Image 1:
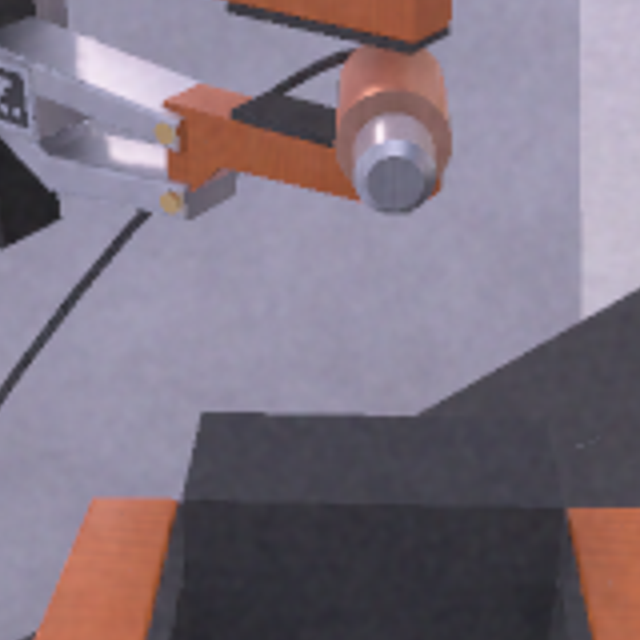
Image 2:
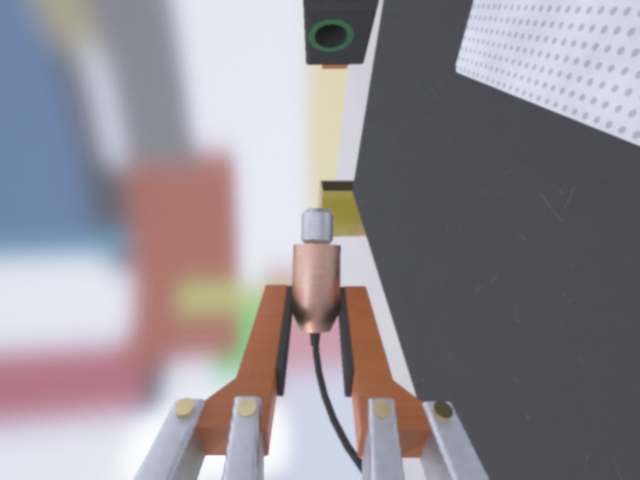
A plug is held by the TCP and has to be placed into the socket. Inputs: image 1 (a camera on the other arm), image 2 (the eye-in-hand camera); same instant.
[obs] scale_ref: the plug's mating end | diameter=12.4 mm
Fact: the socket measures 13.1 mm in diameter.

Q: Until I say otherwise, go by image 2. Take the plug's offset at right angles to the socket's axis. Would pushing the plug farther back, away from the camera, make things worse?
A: Yes
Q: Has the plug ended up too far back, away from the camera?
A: Yes
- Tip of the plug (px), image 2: (317, 209)
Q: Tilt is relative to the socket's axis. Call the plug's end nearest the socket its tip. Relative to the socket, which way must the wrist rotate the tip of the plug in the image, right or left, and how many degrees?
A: Left, 2.5 degrees
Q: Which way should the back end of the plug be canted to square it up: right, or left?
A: It should be canted right.
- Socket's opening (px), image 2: (330, 36)
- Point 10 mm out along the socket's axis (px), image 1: (350, 435)
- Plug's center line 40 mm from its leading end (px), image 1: (391, 86)
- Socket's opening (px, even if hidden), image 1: (348, 489)
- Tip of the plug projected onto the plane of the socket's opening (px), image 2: (313, 46)
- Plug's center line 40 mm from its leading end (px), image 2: (315, 312)
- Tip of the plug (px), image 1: (395, 183)
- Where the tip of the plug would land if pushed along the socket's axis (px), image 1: (401, 436)
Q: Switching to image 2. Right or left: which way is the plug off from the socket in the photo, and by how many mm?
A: Left, 6.9 mm
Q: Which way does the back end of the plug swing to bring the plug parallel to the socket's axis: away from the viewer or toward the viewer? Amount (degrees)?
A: Away, 0.6 degrees
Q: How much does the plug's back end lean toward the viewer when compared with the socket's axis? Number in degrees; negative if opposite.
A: 0.6
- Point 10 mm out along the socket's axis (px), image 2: (331, 61)
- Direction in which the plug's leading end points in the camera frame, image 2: [0.02, -1.00, 0.07]
